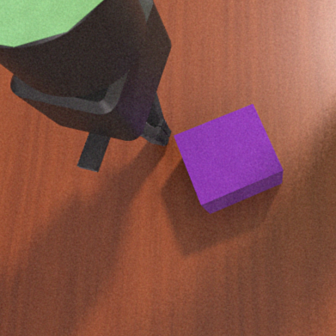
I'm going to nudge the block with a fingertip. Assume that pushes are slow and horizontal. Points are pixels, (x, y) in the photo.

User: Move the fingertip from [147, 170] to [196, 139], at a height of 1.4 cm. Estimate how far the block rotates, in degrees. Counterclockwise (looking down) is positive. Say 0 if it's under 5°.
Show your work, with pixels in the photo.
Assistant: In the photo, it goes mostly right.
The center of mass is at [230, 160].
The push's line passes above the center of mass.
Pushing right, above the center of mass, turns it clockwise.
Answer: -24
